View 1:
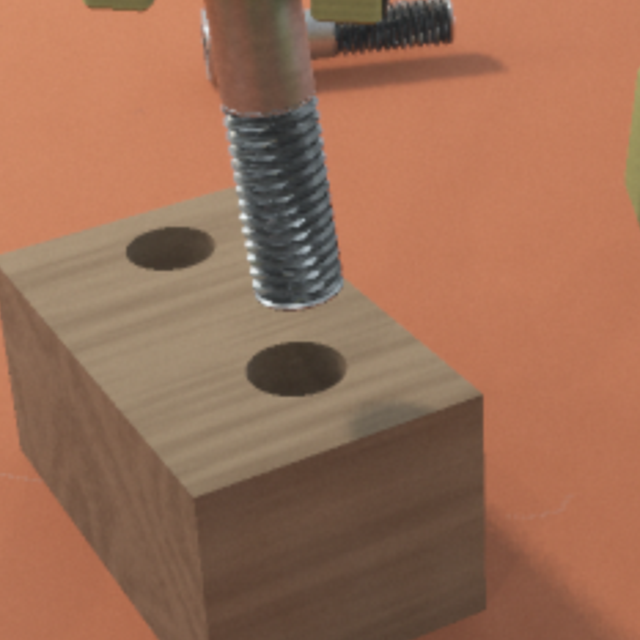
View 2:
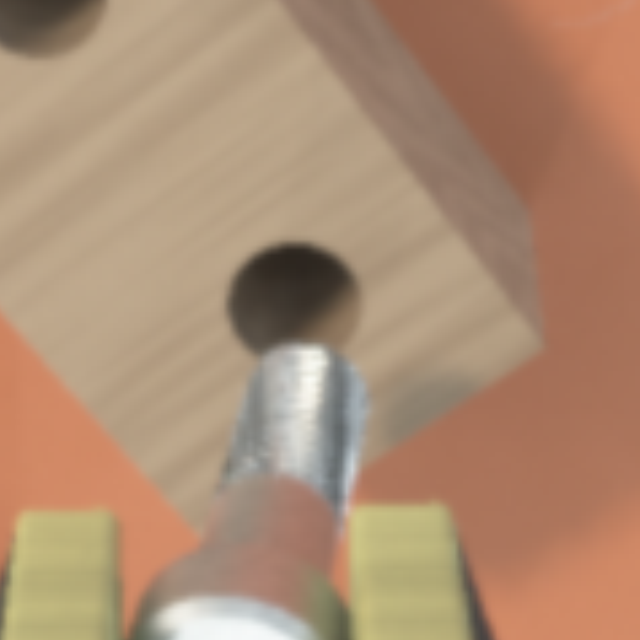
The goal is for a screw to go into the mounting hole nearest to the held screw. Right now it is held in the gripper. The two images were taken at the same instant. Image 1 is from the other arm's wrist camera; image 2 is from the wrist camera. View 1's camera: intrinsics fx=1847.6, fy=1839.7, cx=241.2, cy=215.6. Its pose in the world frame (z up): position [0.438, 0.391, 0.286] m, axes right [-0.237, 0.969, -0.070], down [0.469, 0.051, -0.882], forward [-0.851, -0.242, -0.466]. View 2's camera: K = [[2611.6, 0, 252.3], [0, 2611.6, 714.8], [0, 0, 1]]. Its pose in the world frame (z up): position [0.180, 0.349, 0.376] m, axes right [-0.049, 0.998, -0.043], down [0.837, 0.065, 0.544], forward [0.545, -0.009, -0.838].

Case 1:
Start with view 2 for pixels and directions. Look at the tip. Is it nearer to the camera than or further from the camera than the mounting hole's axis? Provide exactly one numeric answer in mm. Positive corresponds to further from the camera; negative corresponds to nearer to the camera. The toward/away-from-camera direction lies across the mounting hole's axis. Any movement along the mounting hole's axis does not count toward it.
2.5
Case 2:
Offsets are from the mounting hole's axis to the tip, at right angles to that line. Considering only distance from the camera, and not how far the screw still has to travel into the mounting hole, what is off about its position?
It is too far from the camera
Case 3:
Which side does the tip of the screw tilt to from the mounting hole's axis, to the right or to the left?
Right
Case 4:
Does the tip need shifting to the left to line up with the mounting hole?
Yes
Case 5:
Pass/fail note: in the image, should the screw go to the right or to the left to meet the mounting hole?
To the left
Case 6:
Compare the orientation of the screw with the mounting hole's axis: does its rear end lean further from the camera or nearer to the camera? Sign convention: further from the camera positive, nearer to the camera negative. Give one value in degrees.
0
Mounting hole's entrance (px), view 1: (296, 368)
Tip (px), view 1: (299, 290)
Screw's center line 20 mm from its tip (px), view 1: (272, 121)
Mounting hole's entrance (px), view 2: (294, 305)
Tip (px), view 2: (308, 396)
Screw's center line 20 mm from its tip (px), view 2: (278, 513)
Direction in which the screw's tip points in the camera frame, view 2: [0.13, -0.53, 0.84]
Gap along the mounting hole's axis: 11.8 mm
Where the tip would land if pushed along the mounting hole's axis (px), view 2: (311, 334)
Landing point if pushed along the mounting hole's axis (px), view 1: (305, 381)
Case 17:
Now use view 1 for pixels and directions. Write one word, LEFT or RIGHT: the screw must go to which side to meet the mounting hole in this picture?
LEFT
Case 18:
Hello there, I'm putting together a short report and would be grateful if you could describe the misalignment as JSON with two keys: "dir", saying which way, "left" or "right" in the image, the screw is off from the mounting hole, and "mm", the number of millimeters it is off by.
{"dir": "right", "mm": 0.9}
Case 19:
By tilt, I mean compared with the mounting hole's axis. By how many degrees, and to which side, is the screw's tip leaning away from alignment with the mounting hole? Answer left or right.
5 degrees, right
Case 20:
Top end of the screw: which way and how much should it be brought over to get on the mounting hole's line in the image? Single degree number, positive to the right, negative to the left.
5°
